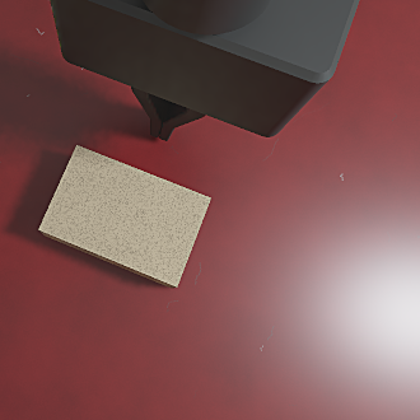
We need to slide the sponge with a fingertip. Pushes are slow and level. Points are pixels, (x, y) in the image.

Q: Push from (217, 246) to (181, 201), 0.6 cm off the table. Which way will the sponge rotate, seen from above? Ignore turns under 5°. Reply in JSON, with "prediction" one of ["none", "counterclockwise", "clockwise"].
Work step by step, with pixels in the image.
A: In the image, it goes mostly up.
The center of mass is at (124, 217).
The push's line passes right of the center of mass.
Pushing up, right of the center of mass, turns it counterclockwise.
Answer: {"prediction": "counterclockwise"}
